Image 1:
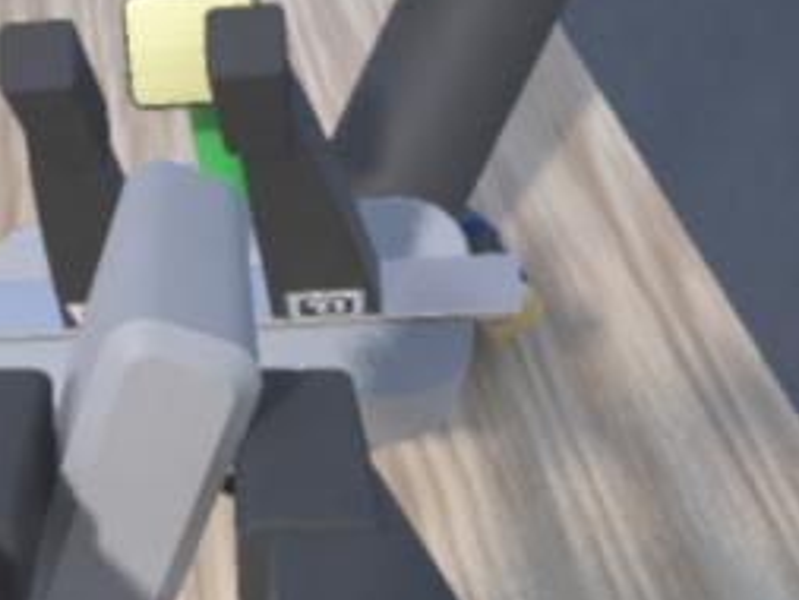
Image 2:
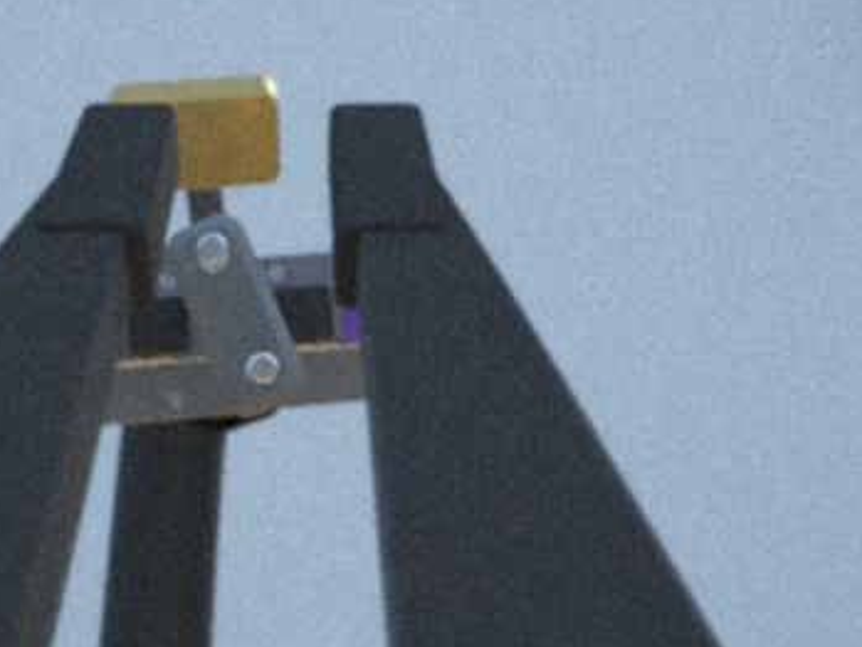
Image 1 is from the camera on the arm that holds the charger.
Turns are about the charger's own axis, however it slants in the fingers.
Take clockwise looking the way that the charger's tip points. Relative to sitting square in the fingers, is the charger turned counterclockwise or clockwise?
Clockwise
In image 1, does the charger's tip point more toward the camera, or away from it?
Away
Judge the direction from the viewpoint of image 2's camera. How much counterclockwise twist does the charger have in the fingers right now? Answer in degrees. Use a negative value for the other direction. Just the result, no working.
19
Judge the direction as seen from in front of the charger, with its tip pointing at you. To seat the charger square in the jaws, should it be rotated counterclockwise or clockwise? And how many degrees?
Clockwise, 19 degrees
